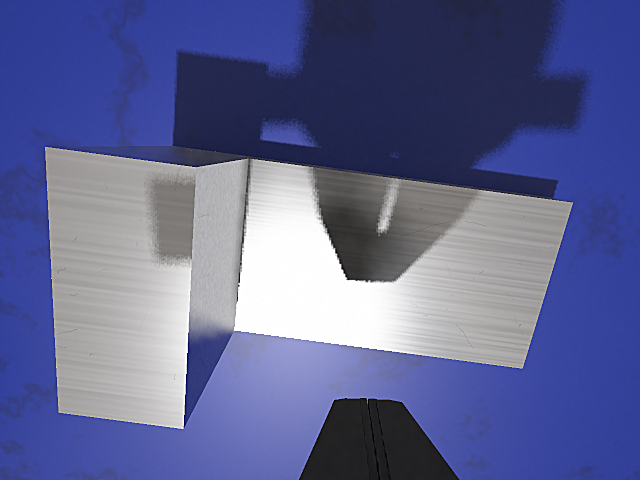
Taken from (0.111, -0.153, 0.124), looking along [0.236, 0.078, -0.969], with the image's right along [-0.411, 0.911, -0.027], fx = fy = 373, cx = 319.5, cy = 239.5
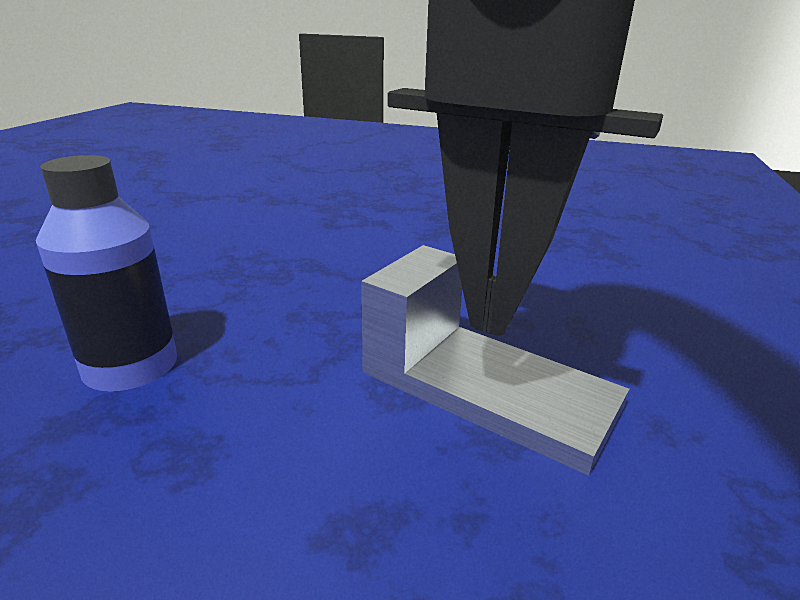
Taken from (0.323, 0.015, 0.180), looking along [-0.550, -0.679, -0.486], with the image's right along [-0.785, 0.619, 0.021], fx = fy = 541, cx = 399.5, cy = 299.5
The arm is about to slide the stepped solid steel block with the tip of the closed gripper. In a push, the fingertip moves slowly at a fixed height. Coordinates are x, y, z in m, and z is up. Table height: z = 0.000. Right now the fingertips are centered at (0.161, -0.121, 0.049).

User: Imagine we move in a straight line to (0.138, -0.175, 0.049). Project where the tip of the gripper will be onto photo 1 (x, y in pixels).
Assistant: (178, 223)

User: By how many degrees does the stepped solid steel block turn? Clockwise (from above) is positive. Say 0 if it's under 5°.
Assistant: 0

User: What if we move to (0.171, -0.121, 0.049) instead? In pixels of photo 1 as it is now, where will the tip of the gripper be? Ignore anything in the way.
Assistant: (348, 438)

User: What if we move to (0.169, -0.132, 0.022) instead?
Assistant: (312, 350)

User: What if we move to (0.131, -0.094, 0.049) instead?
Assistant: (537, 343)

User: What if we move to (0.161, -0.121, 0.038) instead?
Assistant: (362, 375)

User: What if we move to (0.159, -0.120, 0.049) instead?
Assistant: (374, 401)

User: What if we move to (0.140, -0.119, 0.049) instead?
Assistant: (418, 334)

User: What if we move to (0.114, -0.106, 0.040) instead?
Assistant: (511, 241)
